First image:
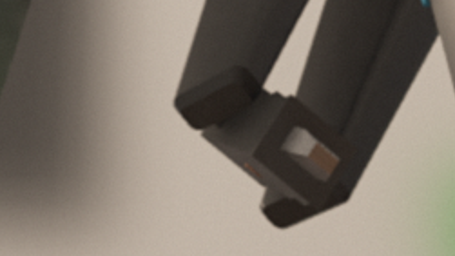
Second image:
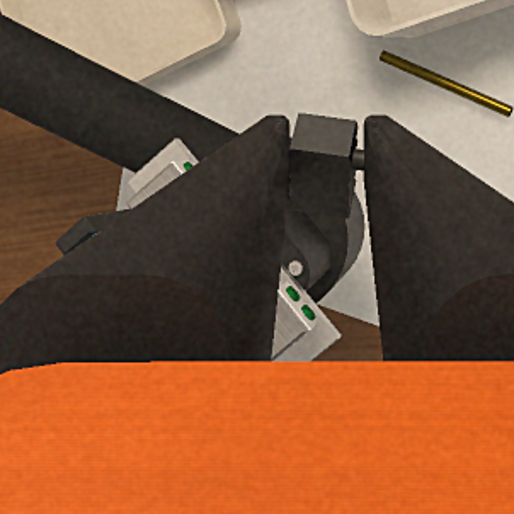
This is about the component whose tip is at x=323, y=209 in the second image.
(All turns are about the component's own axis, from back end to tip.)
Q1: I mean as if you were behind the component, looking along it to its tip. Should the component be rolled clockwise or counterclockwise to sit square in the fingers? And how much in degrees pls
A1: 10 deg counterclockwise
